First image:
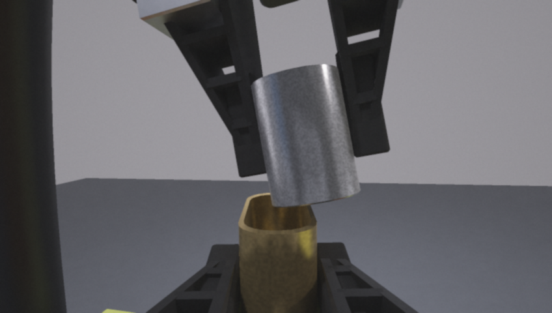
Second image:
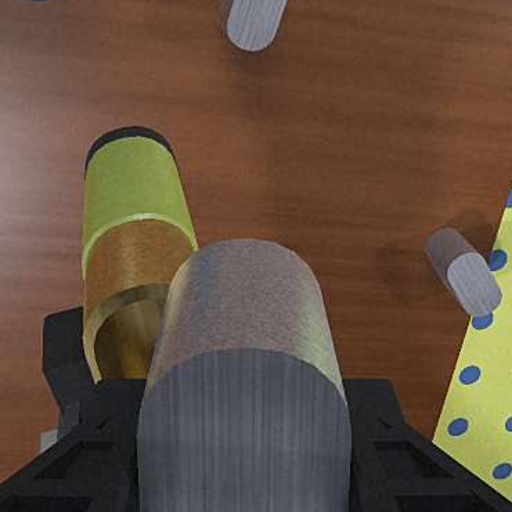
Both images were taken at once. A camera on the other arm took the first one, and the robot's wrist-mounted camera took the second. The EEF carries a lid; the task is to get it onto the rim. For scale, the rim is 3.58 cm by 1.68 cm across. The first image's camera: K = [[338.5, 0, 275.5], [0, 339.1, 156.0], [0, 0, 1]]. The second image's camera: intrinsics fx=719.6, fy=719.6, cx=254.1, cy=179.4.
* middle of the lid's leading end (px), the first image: (319, 192)
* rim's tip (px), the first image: (277, 208)
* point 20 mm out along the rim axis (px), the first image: (276, 126)
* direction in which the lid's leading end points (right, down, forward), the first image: [0.18, 0.98, -0.02]
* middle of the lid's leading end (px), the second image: (244, 376)
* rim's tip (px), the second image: (167, 398)
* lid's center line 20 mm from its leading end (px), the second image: (244, 480)
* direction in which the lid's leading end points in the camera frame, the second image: [-0.01, -0.28, 0.96]
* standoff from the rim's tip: 0.0032 m
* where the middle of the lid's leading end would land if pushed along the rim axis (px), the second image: (240, 361)
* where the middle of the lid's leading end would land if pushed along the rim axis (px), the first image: (319, 205)
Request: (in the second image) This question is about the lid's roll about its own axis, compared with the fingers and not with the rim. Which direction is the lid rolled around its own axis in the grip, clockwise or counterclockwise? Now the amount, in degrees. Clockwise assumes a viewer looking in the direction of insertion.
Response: 0°
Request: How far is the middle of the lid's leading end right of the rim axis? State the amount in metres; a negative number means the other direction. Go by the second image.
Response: 0.0105
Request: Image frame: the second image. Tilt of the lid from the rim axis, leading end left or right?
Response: right
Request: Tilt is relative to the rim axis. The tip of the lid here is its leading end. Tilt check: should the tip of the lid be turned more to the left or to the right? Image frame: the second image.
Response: left
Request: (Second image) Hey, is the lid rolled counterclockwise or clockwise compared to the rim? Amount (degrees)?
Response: clockwise, 11°
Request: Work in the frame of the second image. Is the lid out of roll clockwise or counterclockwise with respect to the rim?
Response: clockwise
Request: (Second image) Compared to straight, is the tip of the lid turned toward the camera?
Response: No
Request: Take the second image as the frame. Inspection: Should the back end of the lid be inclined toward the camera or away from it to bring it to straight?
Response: The back end should be inclined 8° away from the camera.
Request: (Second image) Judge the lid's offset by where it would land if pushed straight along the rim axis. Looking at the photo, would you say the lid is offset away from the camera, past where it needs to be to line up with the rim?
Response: No
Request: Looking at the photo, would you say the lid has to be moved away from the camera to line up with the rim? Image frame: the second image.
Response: Yes
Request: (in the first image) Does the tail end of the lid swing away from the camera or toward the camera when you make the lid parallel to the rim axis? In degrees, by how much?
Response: toward, 7°
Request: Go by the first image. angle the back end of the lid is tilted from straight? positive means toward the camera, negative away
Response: -7°
